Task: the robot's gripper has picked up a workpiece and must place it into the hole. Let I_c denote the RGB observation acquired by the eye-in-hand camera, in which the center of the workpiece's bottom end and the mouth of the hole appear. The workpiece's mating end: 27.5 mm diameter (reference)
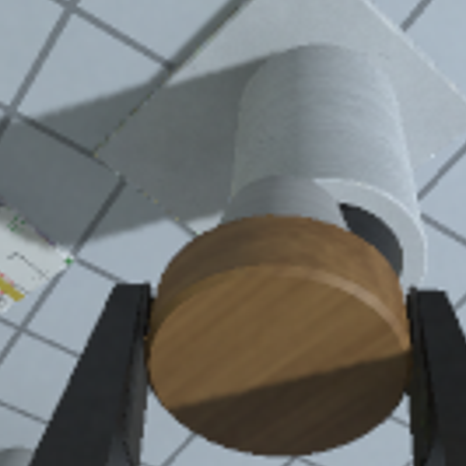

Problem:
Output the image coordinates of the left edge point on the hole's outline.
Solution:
(249, 266)

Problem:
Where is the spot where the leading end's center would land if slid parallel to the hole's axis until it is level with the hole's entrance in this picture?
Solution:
(283, 222)

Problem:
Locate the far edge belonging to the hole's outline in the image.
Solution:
(326, 322)

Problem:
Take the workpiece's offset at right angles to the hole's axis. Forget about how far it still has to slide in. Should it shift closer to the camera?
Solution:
No

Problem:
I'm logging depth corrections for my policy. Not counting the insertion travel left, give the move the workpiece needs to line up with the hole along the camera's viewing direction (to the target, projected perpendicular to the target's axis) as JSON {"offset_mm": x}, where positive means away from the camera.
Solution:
{"offset_mm": 9.7}

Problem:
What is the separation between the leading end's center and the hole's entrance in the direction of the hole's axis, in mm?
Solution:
0.3 mm

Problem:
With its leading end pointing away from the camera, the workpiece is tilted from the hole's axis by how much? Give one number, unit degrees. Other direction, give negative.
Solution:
0

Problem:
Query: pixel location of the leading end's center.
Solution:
(283, 223)

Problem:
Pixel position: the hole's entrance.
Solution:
(325, 265)

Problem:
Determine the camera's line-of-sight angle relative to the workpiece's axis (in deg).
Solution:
37 degrees

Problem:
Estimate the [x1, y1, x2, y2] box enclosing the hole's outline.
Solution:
[249, 202, 403, 321]

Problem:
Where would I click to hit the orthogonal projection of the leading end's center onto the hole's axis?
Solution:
(325, 266)

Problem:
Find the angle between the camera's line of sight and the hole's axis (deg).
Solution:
39 degrees

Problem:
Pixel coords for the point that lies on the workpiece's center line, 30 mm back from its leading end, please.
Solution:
(278, 345)

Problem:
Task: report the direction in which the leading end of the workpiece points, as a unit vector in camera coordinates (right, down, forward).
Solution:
[0.04, -0.58, 0.82]

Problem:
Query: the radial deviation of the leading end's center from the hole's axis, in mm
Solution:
12.3 mm
